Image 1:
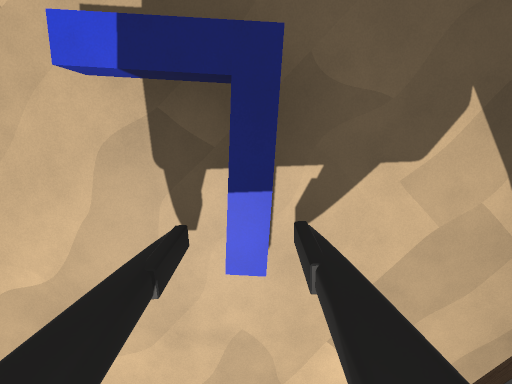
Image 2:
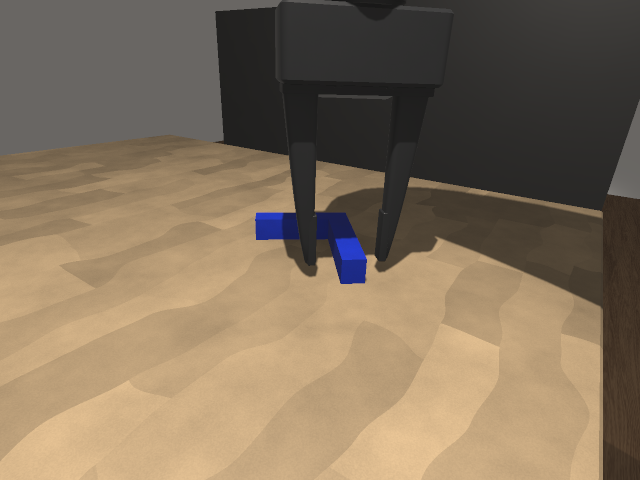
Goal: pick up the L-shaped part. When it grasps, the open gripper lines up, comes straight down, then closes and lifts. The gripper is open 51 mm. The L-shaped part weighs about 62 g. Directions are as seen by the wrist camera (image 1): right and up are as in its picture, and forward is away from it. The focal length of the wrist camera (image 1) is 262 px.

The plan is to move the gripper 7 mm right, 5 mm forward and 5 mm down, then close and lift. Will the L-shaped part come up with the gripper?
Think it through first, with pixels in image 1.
Open fingertips: (205, 243) and (306, 240)
Their height above the table: 8 mm
Way in: clear.
The fingers overlap it by 13 mm from their tips.
Width at the pads: 19 mm
Once gripped, the pads press on it head-on.
Weight: about 62 g
Center of mass: (214, 118), 62 mm horizontally from the middle of where it's gripped
The pads can hold that.
Answer: Yes.
